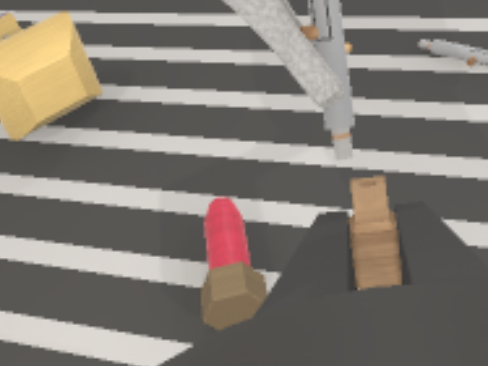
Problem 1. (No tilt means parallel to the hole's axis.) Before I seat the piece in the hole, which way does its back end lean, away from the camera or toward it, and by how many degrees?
Away from the camera, by 6.4 degrees.
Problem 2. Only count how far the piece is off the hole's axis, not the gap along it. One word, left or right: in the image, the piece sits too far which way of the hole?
left
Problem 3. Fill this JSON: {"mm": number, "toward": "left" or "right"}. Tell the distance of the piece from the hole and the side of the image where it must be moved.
{"mm": 4.4, "toward": "right"}
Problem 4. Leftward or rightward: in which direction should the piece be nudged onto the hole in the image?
Rightward
